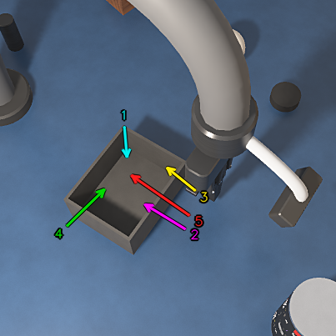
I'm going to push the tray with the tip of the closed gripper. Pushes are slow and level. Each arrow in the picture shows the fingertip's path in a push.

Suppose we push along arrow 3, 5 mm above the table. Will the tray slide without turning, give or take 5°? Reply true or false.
false

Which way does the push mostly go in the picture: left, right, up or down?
left
